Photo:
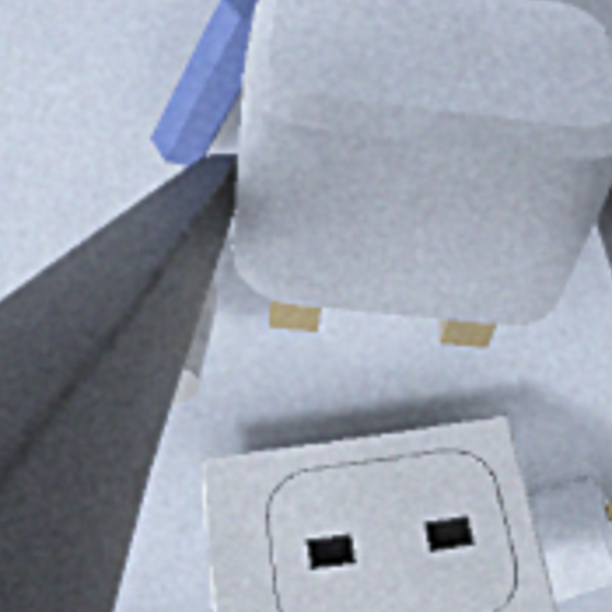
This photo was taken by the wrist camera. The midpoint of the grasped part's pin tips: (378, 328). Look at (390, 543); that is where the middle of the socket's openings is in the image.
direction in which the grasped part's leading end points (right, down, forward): [-0.16, 0.68, 0.71]
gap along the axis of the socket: 69.4 mm
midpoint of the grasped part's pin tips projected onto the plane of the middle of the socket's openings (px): (386, 530)

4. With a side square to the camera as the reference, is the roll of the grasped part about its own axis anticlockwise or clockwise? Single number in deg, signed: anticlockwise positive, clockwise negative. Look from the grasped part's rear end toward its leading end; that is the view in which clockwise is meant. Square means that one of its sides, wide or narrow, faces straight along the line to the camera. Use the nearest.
10

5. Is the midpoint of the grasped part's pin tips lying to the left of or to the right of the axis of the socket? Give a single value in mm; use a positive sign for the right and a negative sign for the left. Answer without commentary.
-0.6

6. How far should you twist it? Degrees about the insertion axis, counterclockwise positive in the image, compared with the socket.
+10

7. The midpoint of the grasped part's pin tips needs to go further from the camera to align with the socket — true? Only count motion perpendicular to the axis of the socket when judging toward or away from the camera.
no

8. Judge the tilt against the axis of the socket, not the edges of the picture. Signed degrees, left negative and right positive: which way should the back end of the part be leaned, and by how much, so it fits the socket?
-9°

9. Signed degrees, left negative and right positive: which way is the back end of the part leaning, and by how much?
+9°

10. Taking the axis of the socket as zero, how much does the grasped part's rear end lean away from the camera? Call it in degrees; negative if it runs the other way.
2
